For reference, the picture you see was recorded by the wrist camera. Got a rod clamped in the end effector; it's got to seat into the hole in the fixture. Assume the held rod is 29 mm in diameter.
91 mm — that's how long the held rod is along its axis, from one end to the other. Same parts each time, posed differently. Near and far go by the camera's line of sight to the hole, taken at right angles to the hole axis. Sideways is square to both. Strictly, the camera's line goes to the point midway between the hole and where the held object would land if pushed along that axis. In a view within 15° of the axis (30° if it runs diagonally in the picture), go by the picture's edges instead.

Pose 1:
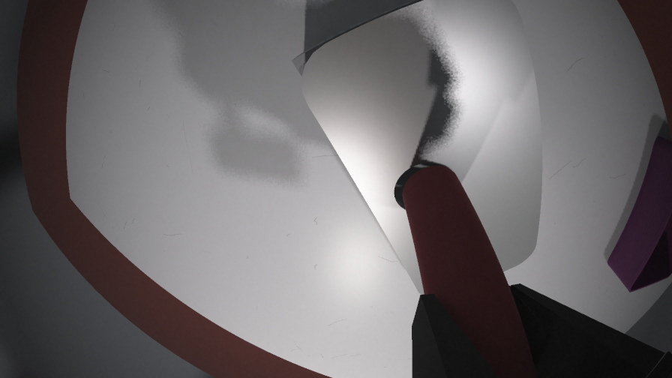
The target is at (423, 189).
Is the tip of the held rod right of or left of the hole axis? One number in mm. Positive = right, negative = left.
3.2

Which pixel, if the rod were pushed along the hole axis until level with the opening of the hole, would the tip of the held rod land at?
(430, 189)

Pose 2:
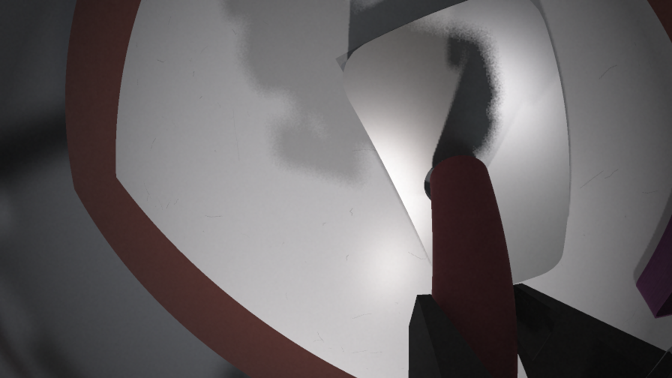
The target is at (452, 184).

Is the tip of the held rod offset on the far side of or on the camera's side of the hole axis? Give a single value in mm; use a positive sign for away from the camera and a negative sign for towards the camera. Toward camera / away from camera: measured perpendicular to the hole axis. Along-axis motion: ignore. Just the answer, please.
-6.1

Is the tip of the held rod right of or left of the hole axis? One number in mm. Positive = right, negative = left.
4.3

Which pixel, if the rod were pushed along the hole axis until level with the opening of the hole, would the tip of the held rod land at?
(456, 171)

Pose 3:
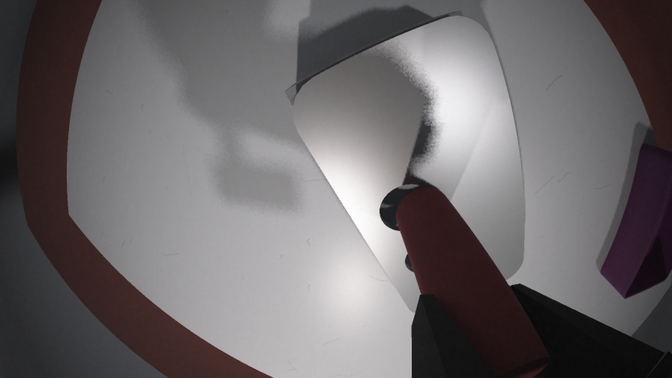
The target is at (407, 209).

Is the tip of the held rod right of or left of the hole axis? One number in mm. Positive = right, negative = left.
6.8

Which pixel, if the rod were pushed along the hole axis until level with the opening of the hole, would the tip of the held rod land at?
(421, 208)

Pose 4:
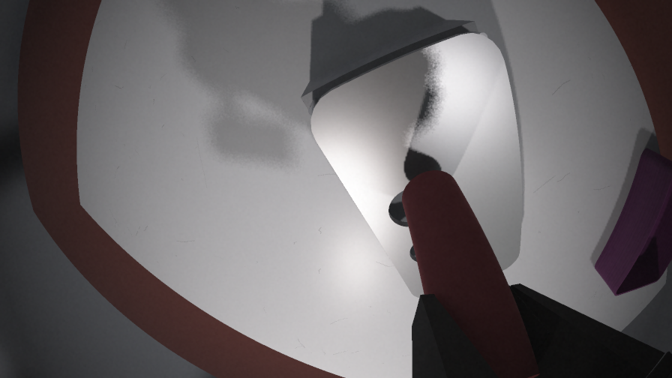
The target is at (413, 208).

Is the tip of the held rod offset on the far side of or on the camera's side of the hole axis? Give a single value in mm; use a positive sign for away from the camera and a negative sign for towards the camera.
-15.3

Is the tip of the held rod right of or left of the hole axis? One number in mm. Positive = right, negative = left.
10.6

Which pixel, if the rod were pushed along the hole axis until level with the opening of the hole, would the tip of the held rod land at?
(424, 181)

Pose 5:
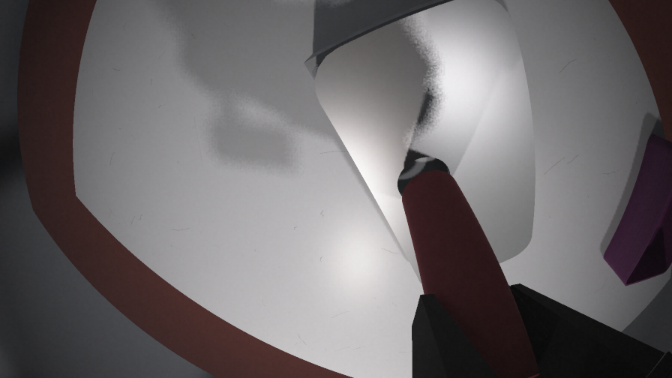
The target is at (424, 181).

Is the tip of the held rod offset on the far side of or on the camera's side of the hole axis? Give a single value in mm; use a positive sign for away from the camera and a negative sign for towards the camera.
0.0

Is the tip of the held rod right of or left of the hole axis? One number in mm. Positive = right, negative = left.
0.0

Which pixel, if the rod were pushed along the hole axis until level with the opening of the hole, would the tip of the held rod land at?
(424, 181)

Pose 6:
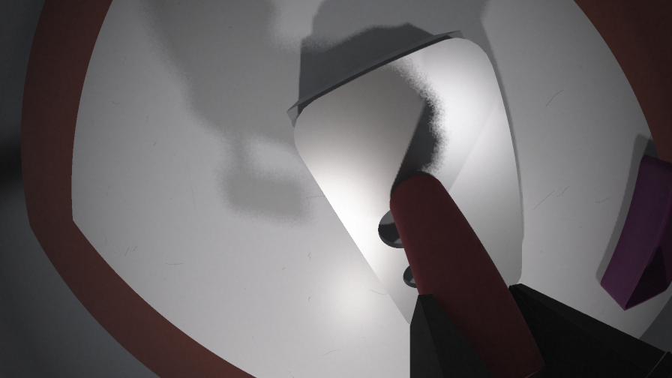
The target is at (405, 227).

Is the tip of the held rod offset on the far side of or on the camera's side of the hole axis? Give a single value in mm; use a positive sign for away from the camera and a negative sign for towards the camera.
-14.5

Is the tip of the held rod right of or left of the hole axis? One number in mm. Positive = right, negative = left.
11.1

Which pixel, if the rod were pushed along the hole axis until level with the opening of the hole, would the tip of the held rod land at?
(416, 198)

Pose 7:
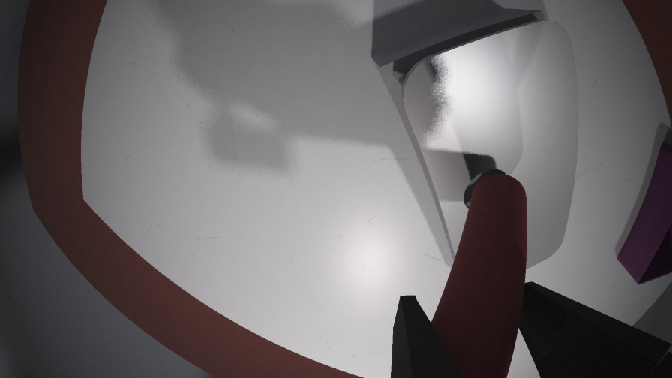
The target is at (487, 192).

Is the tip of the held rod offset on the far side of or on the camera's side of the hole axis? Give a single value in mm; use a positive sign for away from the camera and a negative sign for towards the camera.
-5.0

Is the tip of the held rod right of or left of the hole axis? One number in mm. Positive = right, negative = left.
3.2

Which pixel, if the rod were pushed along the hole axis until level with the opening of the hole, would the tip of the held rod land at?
(488, 183)

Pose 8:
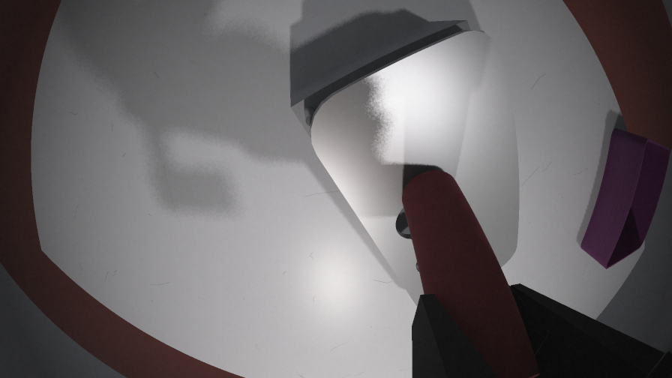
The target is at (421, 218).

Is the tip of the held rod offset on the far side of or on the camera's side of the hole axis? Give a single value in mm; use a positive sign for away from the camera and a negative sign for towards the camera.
-12.4

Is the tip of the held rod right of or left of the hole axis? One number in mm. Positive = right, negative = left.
10.9

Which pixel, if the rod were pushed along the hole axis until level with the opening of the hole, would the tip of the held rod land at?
(427, 192)
